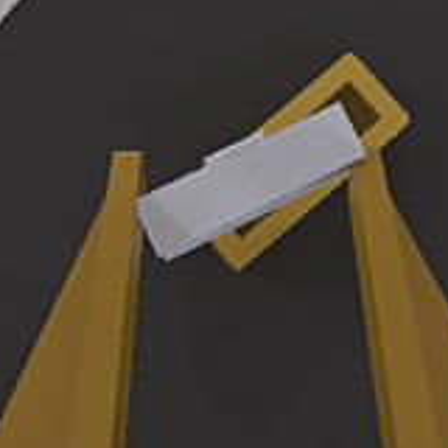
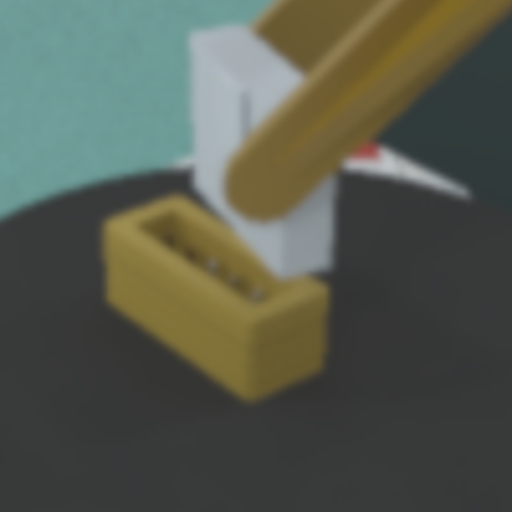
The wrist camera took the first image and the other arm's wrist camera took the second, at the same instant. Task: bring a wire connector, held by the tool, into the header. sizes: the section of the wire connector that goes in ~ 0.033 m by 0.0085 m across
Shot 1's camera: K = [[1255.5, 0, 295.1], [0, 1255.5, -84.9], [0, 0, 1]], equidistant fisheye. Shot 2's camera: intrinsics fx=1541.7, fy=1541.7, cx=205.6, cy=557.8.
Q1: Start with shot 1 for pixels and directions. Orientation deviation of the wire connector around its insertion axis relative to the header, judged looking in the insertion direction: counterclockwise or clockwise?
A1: clockwise
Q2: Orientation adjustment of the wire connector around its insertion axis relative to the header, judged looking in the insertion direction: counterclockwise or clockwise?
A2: counterclockwise
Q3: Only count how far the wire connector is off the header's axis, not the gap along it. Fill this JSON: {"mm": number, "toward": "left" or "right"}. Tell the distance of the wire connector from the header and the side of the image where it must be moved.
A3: {"mm": 9.6, "toward": "right"}
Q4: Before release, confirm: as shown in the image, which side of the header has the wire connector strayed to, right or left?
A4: Left
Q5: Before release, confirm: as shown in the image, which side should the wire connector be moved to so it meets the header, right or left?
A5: Right
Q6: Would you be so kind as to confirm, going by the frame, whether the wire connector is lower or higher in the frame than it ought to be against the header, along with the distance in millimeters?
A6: Lower, 8.0 mm
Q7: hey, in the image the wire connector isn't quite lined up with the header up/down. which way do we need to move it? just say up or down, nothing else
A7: up
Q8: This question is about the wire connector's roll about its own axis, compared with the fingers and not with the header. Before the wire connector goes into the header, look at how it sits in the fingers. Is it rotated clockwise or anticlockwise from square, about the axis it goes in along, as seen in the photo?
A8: It's rotated anticlockwise from square.
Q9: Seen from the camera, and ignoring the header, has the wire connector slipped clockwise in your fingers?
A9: No
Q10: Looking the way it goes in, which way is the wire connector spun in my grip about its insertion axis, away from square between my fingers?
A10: Counterclockwise
